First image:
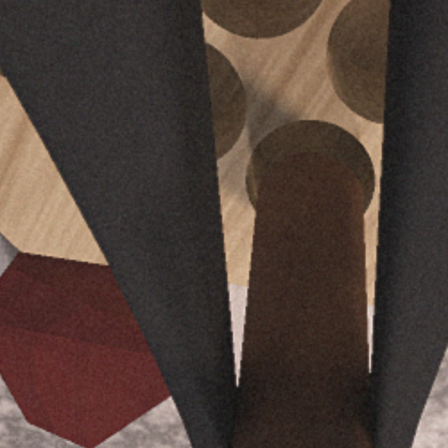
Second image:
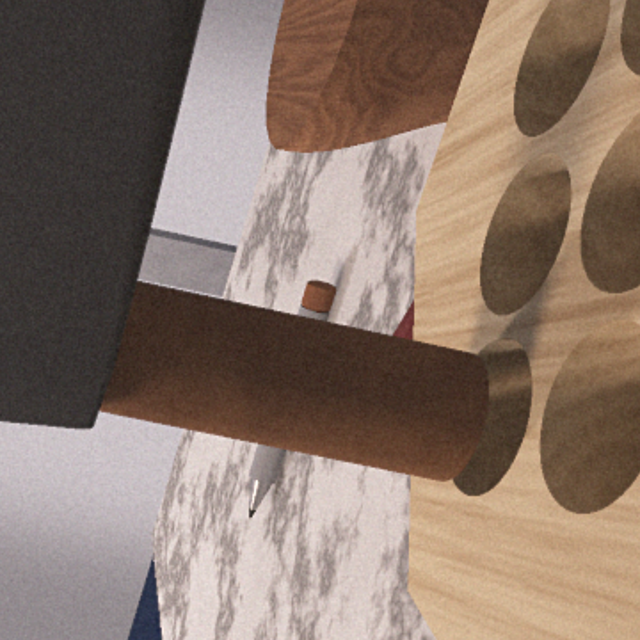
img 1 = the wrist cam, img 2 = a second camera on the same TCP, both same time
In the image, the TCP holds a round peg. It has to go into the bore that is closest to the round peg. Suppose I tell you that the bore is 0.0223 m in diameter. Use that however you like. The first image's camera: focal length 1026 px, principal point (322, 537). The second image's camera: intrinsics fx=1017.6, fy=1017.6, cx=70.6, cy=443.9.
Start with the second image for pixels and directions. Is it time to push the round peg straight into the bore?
Yes. It's lined up and straight, so push it straight in.
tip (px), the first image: (310, 202)
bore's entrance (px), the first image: (310, 182)
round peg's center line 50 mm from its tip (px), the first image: (304, 390)
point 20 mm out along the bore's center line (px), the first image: (309, 246)
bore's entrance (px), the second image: (486, 416)
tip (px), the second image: (454, 417)
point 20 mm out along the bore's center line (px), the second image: (347, 388)
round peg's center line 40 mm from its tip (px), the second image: (174, 358)
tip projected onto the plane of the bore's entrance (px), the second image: (480, 422)
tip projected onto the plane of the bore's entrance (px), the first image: (310, 190)
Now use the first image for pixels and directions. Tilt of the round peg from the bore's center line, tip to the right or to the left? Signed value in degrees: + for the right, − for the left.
0
